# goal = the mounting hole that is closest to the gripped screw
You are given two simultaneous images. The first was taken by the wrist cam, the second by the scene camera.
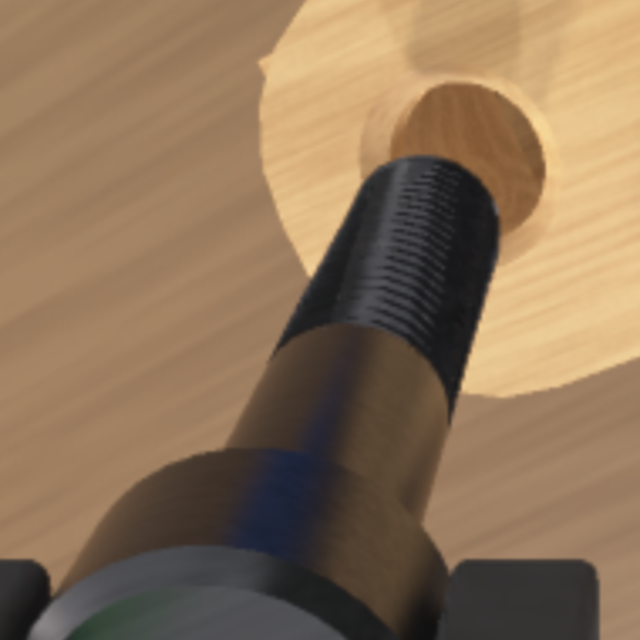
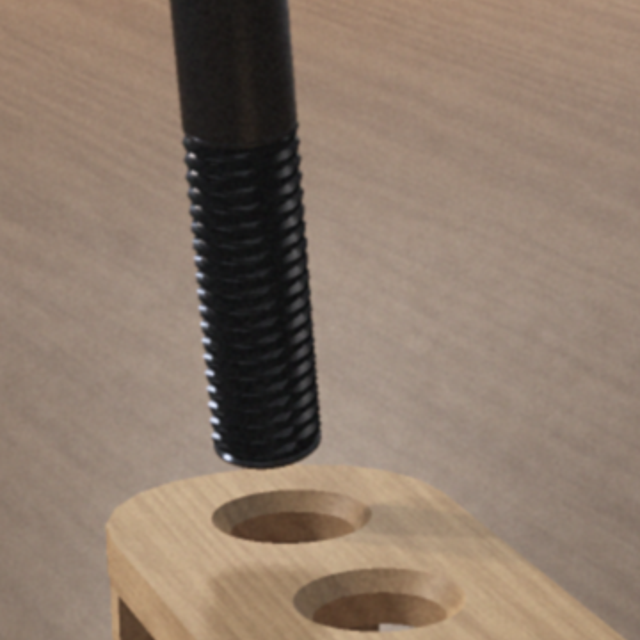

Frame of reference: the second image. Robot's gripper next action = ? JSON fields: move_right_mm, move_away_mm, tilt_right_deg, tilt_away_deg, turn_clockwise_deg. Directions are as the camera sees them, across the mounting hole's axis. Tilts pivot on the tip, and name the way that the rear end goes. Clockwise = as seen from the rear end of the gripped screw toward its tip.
{"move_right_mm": 2.4, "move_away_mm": -0.1, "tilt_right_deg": 3, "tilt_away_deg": 12, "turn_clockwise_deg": 0}
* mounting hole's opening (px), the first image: [459, 169]
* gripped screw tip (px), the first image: [427, 225]
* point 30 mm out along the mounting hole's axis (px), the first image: [315, 275]
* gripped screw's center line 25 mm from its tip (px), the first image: [382, 339]
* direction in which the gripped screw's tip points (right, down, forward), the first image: [0.00, -0.42, 0.91]
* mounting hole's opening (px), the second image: [291, 515]
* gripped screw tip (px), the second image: [267, 443]
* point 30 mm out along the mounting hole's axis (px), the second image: [286, 246]
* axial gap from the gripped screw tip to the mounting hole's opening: 8.3 mm
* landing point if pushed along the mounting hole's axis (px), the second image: [269, 516]
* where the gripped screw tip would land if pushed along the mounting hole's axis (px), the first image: [462, 198]
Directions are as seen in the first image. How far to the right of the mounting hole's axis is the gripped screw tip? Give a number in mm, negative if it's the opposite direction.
0.1
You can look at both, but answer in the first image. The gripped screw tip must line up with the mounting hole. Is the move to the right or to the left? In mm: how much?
0.1 mm left
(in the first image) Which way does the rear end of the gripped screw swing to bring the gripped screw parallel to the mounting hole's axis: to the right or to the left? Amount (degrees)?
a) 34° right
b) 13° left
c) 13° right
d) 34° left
b
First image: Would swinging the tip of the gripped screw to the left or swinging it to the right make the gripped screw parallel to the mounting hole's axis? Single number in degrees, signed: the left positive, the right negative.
-13
